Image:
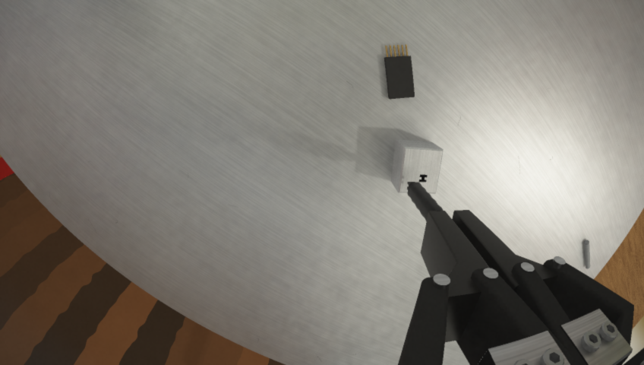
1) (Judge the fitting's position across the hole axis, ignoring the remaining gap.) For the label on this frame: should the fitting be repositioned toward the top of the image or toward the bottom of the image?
Top
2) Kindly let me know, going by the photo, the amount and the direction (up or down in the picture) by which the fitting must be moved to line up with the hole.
Up, 2.6 mm
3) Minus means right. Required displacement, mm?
-9.0 mm
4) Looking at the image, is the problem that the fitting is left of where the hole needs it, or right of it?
It's left of it.
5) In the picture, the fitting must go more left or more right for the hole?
More right
